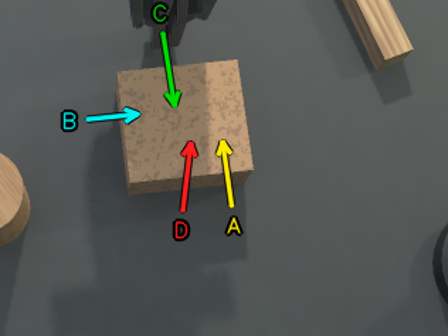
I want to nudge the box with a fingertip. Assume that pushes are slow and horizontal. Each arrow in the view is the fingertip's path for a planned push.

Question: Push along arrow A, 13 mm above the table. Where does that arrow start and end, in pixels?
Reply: From (231, 205) to (222, 142)

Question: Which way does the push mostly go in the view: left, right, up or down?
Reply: up

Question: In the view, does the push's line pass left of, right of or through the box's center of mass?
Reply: Right of it

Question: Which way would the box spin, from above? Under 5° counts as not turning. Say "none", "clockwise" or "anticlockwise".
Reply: anticlockwise
